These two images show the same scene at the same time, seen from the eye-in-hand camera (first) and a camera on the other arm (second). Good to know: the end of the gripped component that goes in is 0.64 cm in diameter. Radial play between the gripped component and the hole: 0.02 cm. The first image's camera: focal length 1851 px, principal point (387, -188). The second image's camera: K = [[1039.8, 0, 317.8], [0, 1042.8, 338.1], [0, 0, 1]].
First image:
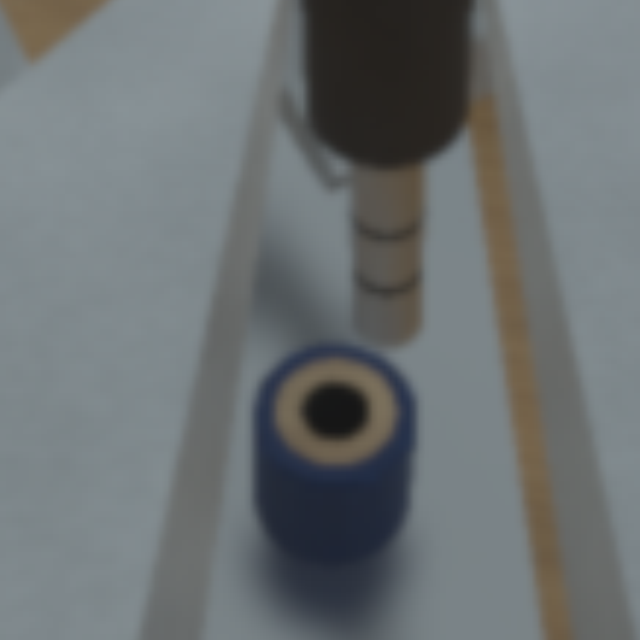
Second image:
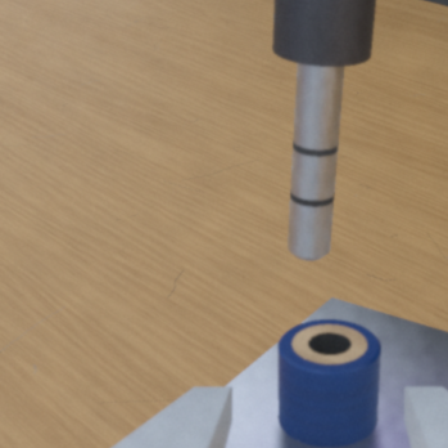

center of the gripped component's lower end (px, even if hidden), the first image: (387, 325)
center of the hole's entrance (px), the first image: (335, 410)
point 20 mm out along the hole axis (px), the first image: (341, 279)
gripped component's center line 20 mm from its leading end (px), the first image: (387, 184)
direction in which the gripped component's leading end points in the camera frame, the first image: [0.00, 0.77, 0.64]
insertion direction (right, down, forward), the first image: [-0.04, 0.78, 0.62]
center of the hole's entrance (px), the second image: (329, 343)
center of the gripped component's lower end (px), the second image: (308, 253)
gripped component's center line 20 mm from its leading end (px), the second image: (317, 124)
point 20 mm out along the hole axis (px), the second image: (332, 224)
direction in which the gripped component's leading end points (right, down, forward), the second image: [-0.06, 0.85, 0.52]
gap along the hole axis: 13.9 mm
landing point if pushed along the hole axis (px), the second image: (307, 334)
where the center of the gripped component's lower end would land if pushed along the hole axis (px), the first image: (381, 414)

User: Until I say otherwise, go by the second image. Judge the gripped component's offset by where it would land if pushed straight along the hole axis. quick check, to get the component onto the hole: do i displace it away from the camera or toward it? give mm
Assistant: toward the camera, 2.7 mm

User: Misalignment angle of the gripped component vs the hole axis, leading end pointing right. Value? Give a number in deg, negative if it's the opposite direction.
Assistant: -3

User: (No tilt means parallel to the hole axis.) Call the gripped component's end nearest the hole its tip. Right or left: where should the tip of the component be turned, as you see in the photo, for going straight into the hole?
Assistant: right

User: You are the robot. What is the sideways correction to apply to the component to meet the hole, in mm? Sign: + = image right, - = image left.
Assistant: +3.4 mm

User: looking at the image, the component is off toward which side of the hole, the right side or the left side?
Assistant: the left side
